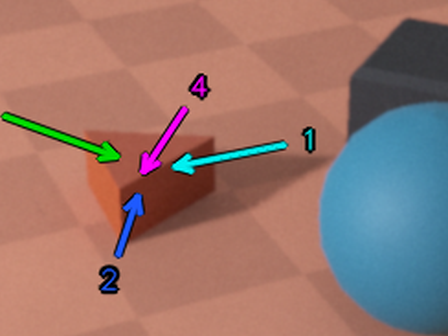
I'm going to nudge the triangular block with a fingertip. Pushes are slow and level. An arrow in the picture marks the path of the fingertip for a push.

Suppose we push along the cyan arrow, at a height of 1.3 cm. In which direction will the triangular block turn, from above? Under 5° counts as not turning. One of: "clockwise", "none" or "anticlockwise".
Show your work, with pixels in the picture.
The push goes from [283, 145] to [175, 166].
In the picture, it goes mostly left.
The center of mass is at [140, 178]. Projected to the push's height, it's at [140, 172].
The push's line passes through the center of mass.
Pushing left, through the center of mass, slides it with almost no turn.
Answer: none
